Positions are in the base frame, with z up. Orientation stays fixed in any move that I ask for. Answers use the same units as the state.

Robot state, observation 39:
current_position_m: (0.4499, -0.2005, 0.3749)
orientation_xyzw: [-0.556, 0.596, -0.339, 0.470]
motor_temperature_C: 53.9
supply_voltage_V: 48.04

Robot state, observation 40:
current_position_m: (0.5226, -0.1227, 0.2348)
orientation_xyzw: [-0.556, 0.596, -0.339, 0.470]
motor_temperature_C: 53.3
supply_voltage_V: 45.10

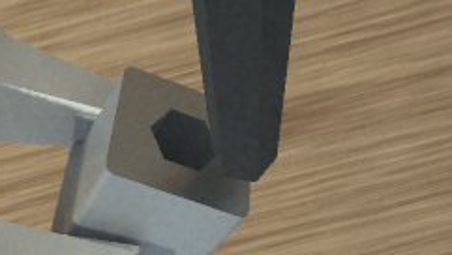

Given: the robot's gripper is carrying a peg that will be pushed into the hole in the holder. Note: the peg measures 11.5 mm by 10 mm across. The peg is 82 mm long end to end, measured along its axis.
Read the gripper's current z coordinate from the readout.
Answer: 0.2348 m
